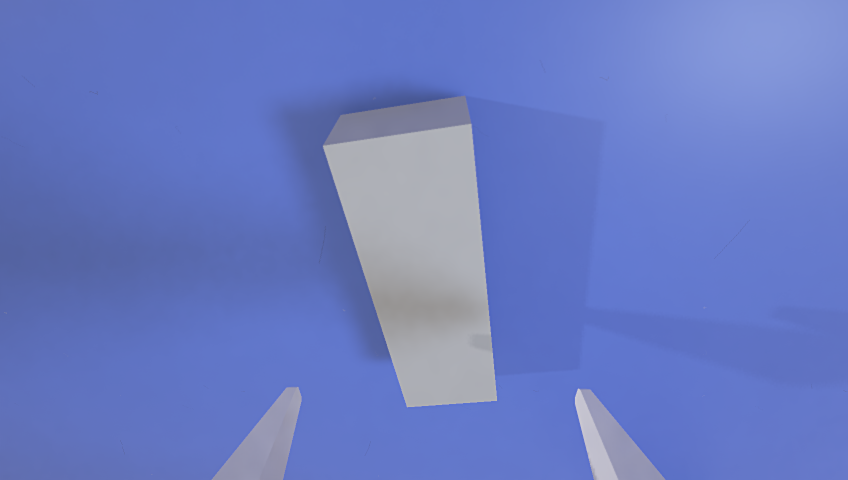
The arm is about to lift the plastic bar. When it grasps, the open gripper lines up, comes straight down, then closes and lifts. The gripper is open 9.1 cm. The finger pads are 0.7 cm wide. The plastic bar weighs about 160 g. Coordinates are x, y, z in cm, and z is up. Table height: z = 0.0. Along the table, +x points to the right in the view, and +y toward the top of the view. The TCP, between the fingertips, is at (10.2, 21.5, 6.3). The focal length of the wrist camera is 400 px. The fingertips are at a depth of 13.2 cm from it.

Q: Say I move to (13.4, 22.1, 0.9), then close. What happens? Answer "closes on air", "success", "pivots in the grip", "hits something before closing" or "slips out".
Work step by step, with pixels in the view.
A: Open fingertips: (405, 274) and (618, 274)
Their height above the table: 0.9 cm
Way in: a finger hits the plastic bar at (402, 309).
Answer: hits something before closing

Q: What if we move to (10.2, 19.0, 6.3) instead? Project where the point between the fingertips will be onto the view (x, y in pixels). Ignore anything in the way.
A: (435, 433)

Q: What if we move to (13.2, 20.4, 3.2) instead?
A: (508, 343)

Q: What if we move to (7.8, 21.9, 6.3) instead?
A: (362, 383)

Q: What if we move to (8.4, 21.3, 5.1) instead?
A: (384, 364)
